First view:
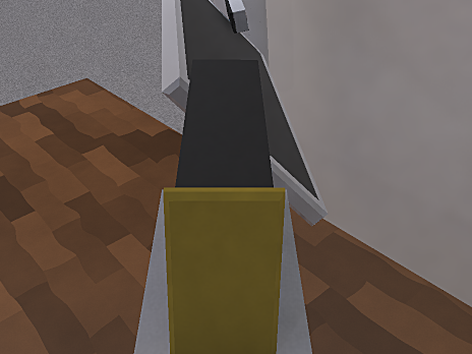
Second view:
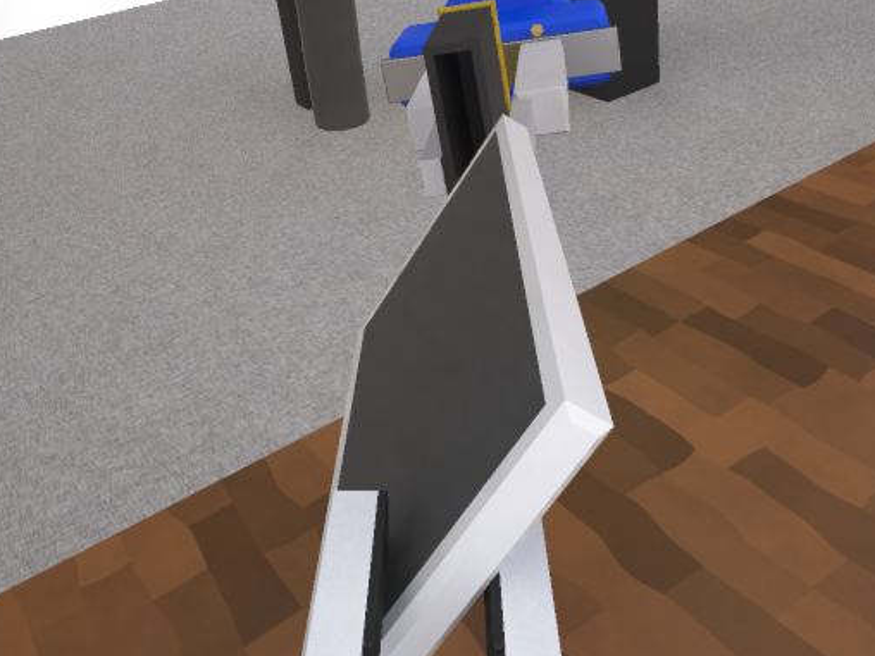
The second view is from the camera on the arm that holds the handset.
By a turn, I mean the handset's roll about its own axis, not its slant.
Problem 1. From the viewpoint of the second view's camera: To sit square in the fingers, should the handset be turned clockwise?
No
